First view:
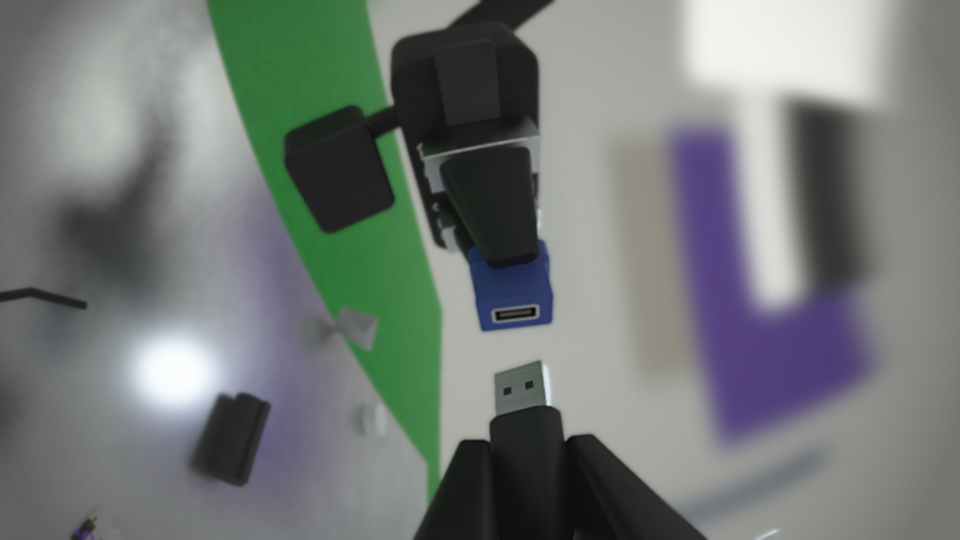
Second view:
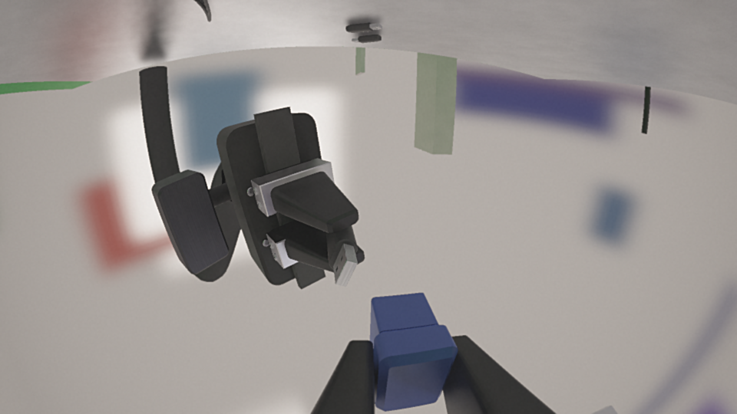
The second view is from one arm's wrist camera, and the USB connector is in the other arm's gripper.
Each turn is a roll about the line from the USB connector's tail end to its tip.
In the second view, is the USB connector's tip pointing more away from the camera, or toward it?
Toward

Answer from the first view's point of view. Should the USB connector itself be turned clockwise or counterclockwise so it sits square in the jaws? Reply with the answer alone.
Clockwise
